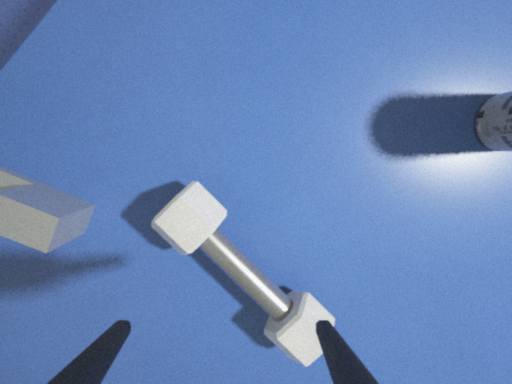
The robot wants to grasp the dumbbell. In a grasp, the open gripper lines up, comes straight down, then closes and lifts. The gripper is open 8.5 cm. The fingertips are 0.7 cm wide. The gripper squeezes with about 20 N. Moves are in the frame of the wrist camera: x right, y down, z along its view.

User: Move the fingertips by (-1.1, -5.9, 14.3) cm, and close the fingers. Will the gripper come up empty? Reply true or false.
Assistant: true

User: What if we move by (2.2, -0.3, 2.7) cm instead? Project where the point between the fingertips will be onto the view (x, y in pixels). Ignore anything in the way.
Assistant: (269, 301)
